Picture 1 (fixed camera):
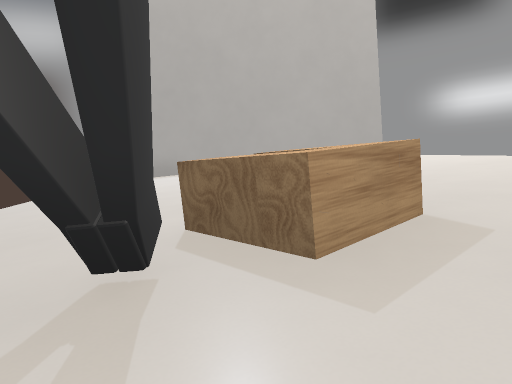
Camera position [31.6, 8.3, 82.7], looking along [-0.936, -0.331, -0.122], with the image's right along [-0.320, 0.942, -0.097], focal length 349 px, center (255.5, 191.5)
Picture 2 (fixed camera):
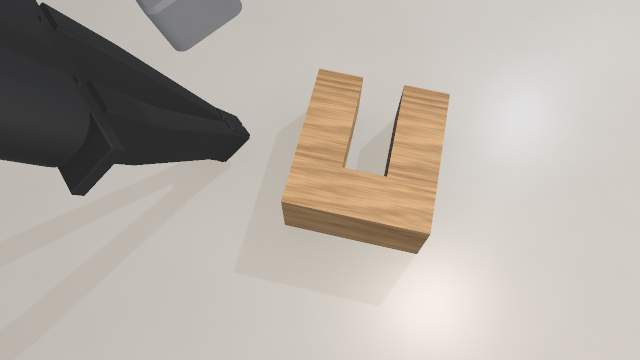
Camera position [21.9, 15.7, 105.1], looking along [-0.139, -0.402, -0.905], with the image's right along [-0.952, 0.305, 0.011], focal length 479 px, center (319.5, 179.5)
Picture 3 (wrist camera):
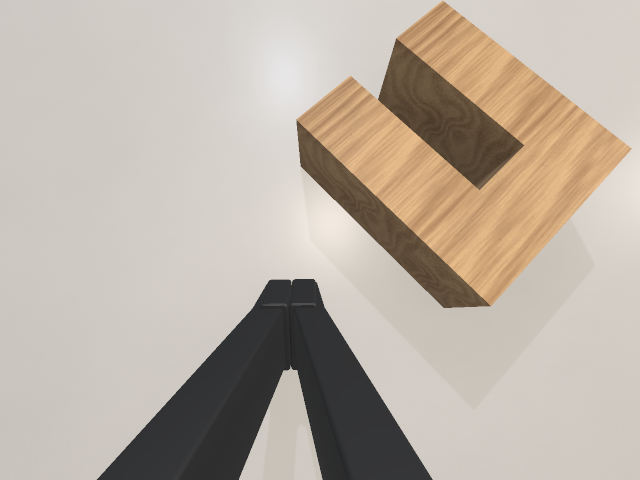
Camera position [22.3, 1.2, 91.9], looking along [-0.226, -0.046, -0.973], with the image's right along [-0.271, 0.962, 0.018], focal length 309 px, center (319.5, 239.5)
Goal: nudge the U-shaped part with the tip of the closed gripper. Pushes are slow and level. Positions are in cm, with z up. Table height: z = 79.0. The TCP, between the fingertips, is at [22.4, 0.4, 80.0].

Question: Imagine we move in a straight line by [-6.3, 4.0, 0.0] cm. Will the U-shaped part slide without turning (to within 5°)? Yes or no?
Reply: Yes
